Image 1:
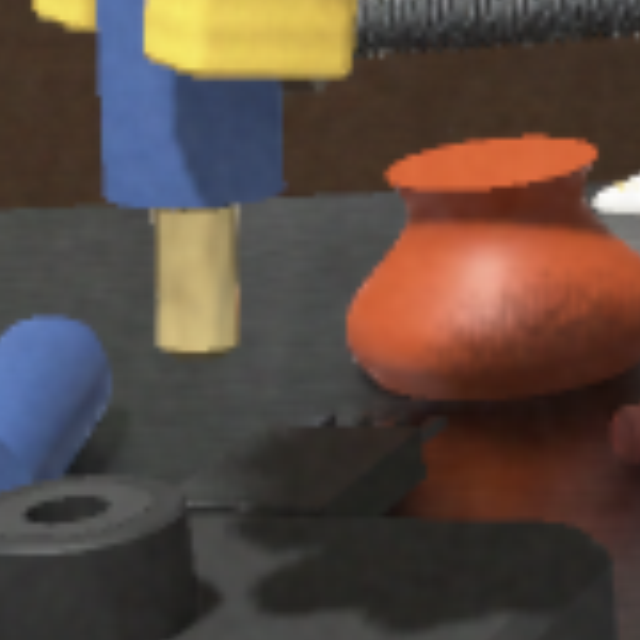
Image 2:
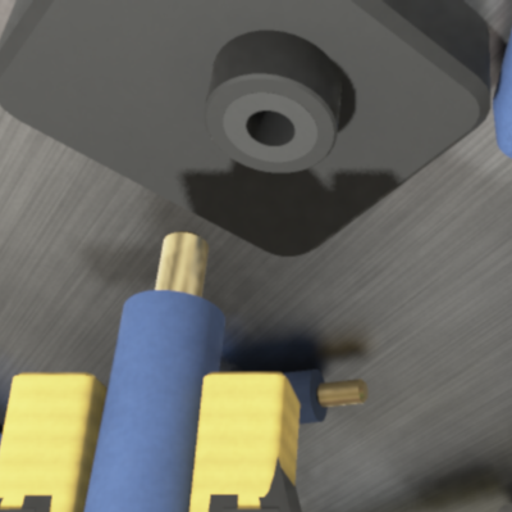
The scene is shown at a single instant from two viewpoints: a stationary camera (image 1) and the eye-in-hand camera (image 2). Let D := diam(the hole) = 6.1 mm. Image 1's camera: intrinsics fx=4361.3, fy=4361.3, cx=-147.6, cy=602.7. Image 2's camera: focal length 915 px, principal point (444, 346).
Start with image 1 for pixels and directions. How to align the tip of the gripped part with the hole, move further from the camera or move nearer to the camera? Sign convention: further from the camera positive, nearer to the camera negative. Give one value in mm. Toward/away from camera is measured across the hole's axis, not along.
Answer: 7.6

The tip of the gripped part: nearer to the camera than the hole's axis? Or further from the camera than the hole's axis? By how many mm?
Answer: Nearer, 7.6 mm

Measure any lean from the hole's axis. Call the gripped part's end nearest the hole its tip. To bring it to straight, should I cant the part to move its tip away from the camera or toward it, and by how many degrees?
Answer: Tip away from the camera, 2°

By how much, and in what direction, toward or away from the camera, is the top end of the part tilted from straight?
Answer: 2° away from the camera

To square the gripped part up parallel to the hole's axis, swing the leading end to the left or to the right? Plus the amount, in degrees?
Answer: Right, 5 degrees

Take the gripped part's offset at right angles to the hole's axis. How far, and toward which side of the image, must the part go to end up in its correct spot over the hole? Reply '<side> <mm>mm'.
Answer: left 10.2mm
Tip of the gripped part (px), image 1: (199, 353)
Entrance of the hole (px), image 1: (67, 510)
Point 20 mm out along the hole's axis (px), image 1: (30, 231)
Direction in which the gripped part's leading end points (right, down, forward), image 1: [0.06, 0.96, 0.28]
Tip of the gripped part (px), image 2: (187, 239)
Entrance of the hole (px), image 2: (270, 128)
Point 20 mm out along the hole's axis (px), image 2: (250, 253)
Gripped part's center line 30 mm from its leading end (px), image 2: (151, 465)
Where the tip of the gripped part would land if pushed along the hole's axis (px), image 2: (202, 169)
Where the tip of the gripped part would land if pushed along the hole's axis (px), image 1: (219, 524)
